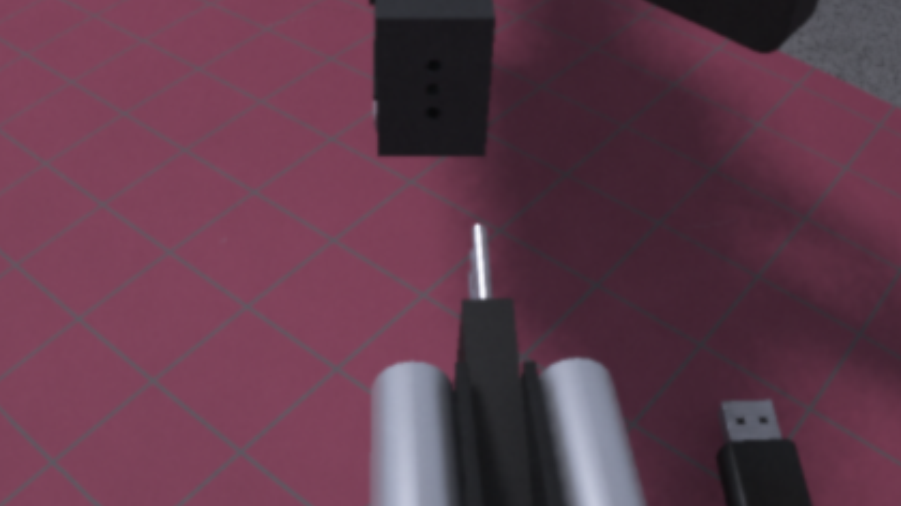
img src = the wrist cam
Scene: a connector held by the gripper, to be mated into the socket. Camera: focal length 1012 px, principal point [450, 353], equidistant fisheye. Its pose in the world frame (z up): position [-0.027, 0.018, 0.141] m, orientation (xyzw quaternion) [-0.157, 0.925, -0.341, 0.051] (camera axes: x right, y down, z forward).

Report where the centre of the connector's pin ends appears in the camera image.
[477, 252]

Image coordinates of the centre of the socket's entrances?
[433, 90]

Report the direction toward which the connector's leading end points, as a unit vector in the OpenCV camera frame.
[-0.05, -0.86, 0.52]

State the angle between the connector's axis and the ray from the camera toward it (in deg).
53.3

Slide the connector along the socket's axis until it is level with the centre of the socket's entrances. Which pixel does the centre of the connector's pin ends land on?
[461, 78]

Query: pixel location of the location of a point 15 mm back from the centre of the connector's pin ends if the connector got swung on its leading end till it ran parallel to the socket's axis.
[487, 375]

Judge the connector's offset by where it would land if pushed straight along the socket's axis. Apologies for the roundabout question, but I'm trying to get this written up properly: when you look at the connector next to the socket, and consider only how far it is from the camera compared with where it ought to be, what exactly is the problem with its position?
It's too close to the camera

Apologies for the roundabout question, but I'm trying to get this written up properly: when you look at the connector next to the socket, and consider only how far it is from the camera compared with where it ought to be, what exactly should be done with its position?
Move it farther from the camera

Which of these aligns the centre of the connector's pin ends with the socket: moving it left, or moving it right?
left

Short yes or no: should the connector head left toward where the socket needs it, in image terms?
Yes

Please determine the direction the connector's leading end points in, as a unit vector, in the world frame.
[0.37, -0.92, 0.16]

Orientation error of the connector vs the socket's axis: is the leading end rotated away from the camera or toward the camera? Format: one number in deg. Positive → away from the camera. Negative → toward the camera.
-7.4

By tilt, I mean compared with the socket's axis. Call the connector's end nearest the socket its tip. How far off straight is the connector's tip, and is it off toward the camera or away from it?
7.4°, toward the camera

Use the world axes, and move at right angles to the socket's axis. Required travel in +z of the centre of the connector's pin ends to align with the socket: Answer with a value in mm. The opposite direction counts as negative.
-1.8

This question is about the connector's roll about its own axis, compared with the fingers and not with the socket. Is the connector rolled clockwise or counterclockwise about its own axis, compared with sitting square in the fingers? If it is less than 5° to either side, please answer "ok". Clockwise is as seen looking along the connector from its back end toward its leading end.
ok

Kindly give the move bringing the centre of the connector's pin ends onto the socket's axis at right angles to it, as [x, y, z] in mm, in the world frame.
[3.0, 1.1, -1.8]
